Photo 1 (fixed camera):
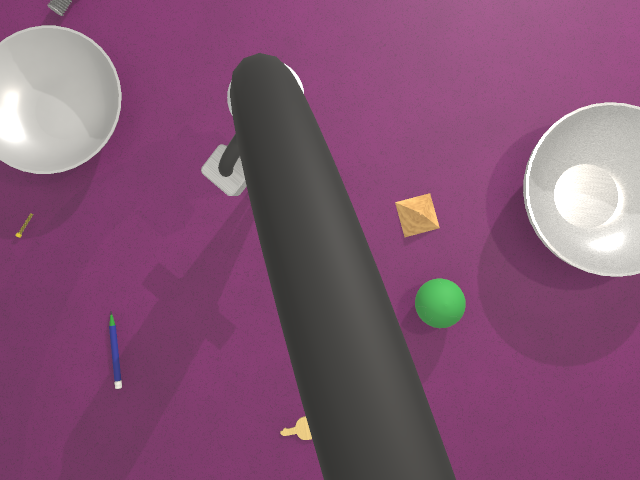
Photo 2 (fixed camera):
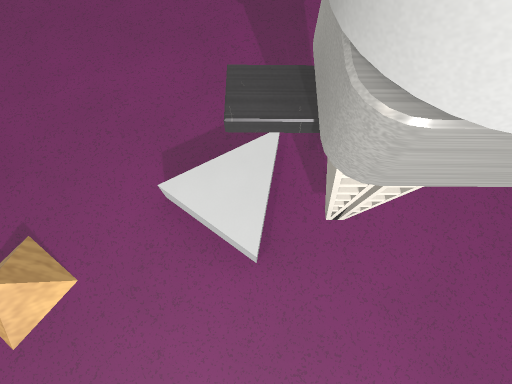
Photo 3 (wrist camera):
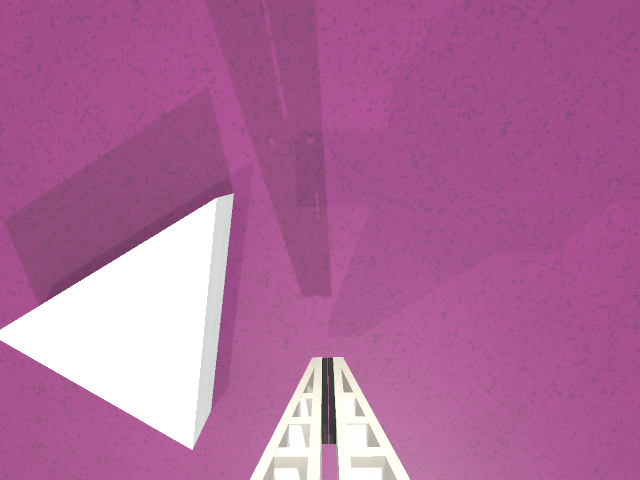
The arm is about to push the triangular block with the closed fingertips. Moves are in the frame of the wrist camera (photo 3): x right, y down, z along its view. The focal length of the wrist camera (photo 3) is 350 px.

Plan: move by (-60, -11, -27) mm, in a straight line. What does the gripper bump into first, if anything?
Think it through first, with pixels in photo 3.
Path of the gripper's tip: (327, 365) to (88, 361)
Height above the table: 13 mm to 38 mm
Nothing is in the way.
Answer: Nothing

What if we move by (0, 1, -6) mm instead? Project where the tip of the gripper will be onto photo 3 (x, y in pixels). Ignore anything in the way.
(328, 376)

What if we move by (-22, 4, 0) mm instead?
(259, 377)
